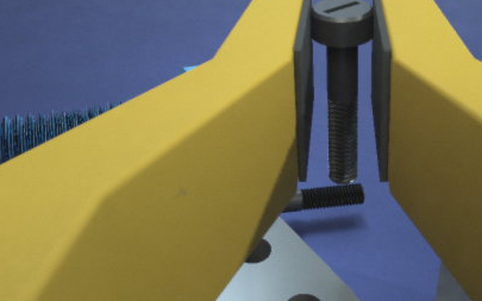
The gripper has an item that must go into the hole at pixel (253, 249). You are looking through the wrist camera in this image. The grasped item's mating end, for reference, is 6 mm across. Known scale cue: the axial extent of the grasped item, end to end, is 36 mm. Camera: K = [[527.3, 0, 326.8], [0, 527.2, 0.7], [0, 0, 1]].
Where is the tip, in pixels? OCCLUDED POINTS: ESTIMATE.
(343, 175)

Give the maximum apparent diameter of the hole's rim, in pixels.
37

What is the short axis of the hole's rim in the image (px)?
27

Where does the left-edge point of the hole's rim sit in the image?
(234, 248)

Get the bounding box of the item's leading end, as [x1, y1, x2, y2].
[328, 166, 357, 185]

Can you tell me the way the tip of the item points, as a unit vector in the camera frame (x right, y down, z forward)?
[0.02, 0.94, 0.34]

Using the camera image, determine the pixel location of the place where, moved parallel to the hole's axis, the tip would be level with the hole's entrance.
(337, 238)

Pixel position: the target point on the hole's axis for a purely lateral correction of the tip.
(255, 184)

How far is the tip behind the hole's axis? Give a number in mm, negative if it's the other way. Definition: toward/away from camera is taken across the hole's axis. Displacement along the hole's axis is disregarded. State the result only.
4.3

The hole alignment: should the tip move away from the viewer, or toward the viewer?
Toward

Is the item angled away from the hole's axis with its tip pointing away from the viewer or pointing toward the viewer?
Away

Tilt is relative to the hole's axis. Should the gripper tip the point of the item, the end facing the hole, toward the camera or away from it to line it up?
Toward the camera

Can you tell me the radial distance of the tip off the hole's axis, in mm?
17.4
